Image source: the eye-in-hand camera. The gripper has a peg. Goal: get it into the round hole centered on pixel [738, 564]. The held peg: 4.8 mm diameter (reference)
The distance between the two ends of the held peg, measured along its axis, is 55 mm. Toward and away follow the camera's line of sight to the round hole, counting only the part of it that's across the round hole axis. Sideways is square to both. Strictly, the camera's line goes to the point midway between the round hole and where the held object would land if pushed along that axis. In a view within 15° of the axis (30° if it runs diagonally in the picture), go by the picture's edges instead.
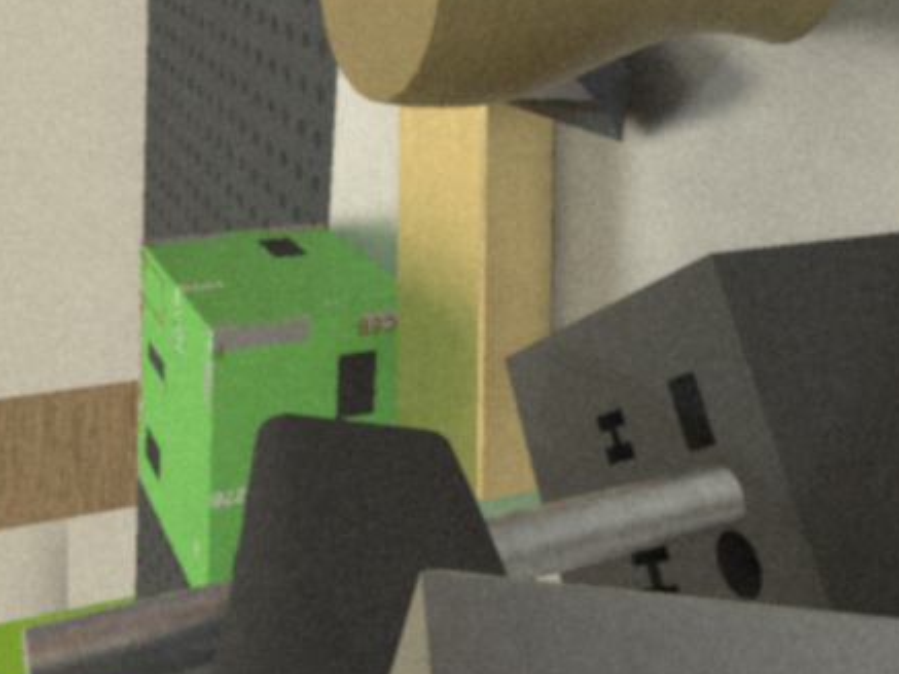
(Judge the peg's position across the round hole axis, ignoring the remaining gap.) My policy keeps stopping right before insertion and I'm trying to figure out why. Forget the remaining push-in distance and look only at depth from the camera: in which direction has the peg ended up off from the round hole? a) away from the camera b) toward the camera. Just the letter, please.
b

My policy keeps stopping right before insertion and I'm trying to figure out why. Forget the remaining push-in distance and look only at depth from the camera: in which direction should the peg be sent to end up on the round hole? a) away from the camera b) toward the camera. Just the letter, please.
a

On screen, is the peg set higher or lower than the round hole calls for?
higher

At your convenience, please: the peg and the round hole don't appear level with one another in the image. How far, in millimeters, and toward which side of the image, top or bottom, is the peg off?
Toward the top, 5.4 mm

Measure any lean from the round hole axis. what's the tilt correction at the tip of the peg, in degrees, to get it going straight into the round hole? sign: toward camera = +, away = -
-3°
